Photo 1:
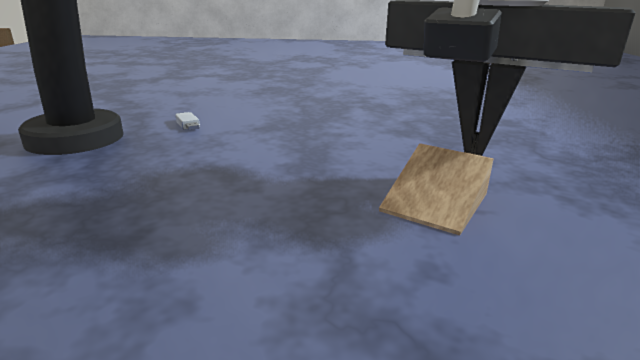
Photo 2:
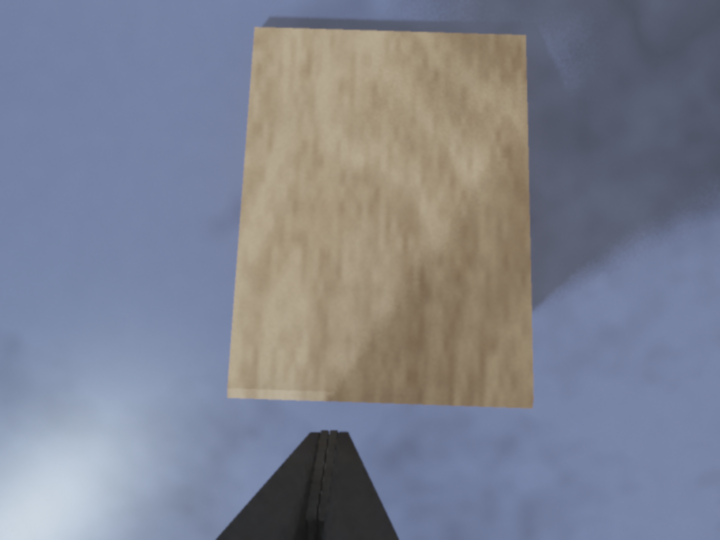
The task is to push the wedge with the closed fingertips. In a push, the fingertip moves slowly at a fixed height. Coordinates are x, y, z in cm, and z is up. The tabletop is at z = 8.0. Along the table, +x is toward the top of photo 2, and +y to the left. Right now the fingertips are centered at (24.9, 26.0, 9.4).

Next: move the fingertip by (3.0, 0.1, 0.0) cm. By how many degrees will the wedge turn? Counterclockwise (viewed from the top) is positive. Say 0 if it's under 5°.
-7

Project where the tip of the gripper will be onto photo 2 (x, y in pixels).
(322, 323)

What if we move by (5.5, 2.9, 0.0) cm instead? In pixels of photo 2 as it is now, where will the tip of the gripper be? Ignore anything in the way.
(188, 207)

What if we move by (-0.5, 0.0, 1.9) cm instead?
(322, 526)

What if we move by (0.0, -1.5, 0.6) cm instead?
(394, 458)
